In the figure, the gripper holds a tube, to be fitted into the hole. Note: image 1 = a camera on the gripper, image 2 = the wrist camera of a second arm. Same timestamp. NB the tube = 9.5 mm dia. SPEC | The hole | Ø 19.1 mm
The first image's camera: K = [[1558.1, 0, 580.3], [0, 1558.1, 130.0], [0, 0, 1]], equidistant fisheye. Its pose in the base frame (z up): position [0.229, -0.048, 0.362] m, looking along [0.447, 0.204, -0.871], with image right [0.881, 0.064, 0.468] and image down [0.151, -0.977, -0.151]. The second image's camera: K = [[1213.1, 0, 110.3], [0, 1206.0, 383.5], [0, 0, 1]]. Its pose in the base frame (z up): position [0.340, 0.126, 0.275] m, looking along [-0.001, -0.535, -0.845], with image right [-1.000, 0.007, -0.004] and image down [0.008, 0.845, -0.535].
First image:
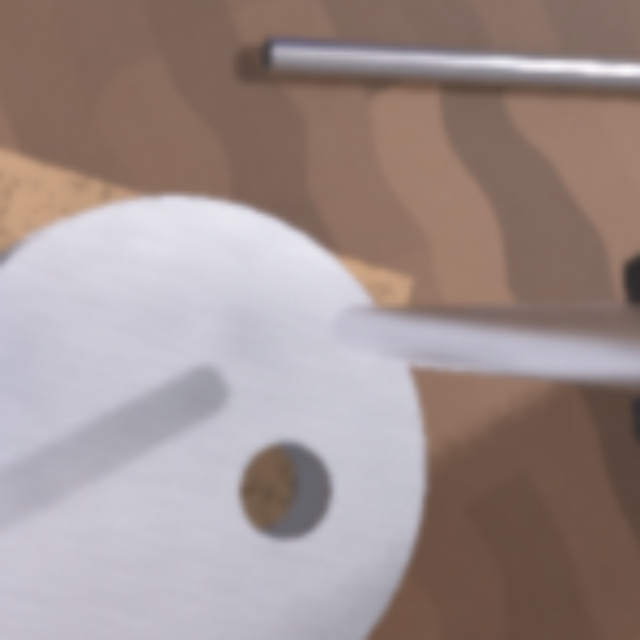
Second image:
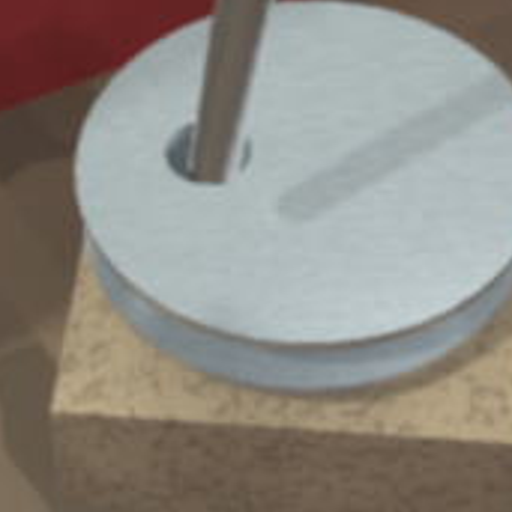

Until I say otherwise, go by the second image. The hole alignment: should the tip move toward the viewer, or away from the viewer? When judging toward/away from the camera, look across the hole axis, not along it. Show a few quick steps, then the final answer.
The second image: tip at [213, 166], hole at [208, 151]
The first image: tip at [358, 331], hole at [286, 491]
Let g be the gap along the axis, d the offset away from the second image's camera, and s the offset to the right in the second image
s ≈ 1.1 mm
In the second image it looks -2.8 mm out along the axis: 0.69 g + 0.72 d = -2.8
In the first image it looks -30.0 mm across the axis (down is positive): 0.99 d + 0.11 s = -30.0
Solving: g = 27.7 mm, d = -30.4 mm
Answer: away
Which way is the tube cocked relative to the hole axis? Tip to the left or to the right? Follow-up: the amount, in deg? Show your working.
Tip at [213, 166]
30 mm back along its center line: [237, 37]
If it were straight, that would be at [209, 42]
The difference has a component of 28.4 px to the right
At about 6.01 px/mm, that's 28.4 / 6.01 = 4.7 mm
Its back end leans asin(4.7 / 30) = 9° that way, so its tip points to the left
Answer: 9° left
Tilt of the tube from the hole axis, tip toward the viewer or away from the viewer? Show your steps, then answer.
Tip at [213, 166]
30 mm back along its center line: [237, 37]
If it were straight, that would be at [209, 42]
The difference has a component of 5.8 px away from the viewer
At about 4.07 px/mm, that's 5.8 / 4.07 = 1.4 mm
Its back end leans asin(1.4 / 30) = 3° that way, so its tip points toward the viewer
Answer: toward
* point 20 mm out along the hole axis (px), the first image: [328, 500]
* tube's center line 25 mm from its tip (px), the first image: [400, 334]
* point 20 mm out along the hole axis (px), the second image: [205, 83]
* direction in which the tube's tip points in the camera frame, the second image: [-0.06, 0.58, 0.81]
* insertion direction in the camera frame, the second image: [0.09, 0.54, 0.83]
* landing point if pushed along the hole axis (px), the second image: [217, 258]
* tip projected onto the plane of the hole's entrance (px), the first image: [297, 333]
